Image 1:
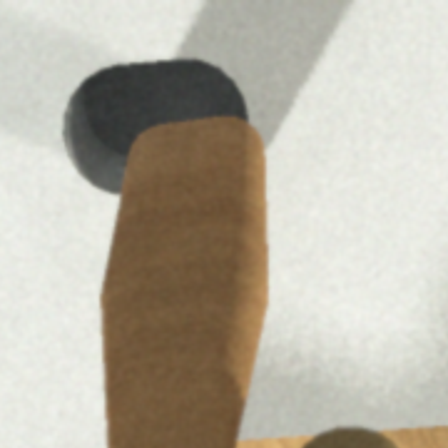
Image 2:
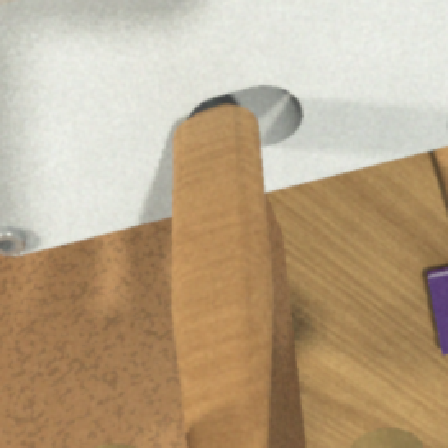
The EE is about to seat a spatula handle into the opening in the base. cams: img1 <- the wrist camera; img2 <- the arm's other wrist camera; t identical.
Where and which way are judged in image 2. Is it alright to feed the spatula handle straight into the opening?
No. Swing the spatula handle's back end 9° further from the camera, pivoting on its leading end. Twist it 3° clockwise, as seen from its back end. Shift the spatula handle 5 mm to the right. Then guide it straight in.
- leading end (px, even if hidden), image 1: (197, 149)
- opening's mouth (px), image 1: (155, 128)
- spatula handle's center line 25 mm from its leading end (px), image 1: (191, 219)
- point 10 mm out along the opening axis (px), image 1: (152, 138)
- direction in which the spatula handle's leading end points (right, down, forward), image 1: [0.07, -0.51, 0.86]
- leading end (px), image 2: (215, 120)
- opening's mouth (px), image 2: (244, 121)
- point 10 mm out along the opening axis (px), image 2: (247, 160)
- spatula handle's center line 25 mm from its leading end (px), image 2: (219, 207)
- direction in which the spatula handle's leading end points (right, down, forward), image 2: [-0.04, -0.64, 0.77]
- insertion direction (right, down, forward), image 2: [-0.06, -0.75, 0.66]
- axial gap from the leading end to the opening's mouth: 1 mm
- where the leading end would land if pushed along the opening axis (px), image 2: (215, 117)
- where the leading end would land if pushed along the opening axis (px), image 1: (197, 148)

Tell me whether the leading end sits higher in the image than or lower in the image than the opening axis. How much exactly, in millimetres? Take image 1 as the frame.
2 mm lower

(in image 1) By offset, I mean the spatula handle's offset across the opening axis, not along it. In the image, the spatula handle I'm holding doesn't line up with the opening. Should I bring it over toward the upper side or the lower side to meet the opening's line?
upper

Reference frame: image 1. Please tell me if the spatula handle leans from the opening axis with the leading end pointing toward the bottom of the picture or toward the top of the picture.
up

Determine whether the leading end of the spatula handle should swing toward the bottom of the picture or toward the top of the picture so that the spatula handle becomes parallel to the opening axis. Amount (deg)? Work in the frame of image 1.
9° down
